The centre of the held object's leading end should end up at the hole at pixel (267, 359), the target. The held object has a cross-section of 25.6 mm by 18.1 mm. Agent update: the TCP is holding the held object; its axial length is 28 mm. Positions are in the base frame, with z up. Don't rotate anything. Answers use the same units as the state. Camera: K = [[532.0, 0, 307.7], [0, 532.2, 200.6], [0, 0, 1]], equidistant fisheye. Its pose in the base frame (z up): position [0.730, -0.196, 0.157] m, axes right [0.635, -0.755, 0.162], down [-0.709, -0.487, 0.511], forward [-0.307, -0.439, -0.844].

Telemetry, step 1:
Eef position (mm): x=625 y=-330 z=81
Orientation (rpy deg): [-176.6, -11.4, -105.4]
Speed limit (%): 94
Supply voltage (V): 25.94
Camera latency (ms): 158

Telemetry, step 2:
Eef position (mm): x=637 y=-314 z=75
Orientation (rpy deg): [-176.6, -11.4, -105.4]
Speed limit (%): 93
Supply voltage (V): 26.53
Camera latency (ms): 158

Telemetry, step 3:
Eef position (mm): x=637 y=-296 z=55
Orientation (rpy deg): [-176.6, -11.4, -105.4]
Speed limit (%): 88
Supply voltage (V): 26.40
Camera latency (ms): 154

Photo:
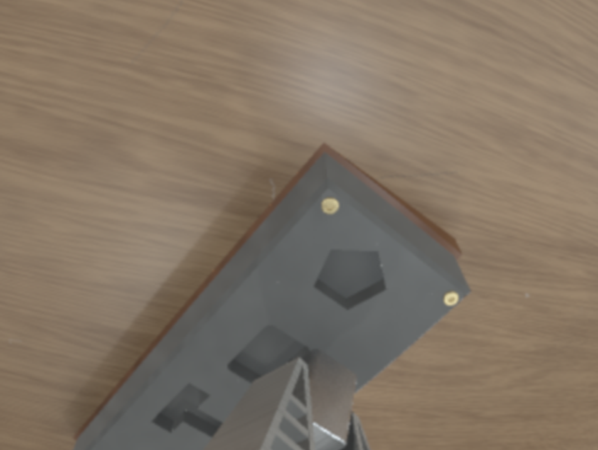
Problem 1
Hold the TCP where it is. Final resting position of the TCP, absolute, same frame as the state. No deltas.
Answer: x=637 y=-296 z=55
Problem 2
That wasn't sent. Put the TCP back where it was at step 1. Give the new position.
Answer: x=625 y=-330 z=81
